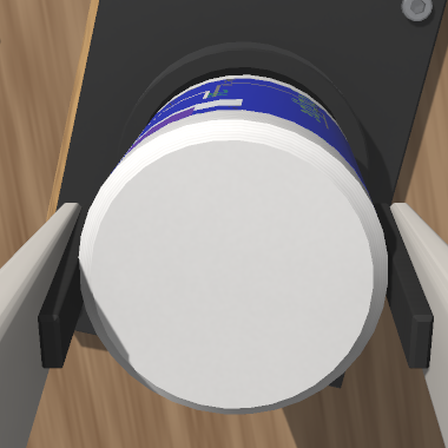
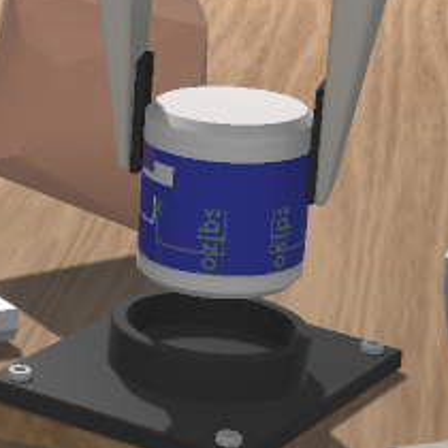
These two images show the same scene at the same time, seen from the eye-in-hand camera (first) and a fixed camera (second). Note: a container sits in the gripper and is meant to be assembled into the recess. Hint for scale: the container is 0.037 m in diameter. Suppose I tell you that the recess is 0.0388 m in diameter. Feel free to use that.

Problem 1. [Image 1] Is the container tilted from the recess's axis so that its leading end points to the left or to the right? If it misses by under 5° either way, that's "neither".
neither
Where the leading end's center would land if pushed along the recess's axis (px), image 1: [242, 166]
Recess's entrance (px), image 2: [211, 322]
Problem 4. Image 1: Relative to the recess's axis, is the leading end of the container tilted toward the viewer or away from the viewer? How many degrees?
0°
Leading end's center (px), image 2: [218, 274]
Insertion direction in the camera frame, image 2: [-0.07, 0.92, 0.40]
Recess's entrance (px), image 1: [242, 174]
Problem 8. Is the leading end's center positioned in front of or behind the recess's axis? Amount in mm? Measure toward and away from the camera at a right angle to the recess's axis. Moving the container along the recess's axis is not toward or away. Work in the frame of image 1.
In front, 1.4 mm
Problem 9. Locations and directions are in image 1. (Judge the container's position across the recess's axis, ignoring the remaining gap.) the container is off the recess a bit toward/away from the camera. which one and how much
toward, 1.4 mm
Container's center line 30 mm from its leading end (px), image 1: [234, 250]
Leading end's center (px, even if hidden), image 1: [243, 183]
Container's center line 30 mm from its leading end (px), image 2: [228, 144]
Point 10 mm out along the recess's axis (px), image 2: [216, 280]
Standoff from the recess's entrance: 10.9 mm
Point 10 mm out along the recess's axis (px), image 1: [243, 190]
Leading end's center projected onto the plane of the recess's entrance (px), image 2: [213, 320]
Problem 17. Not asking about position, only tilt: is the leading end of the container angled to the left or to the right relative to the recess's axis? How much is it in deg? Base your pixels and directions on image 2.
Right, 3°
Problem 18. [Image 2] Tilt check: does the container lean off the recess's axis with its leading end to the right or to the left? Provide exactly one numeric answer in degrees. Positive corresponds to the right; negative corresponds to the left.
3
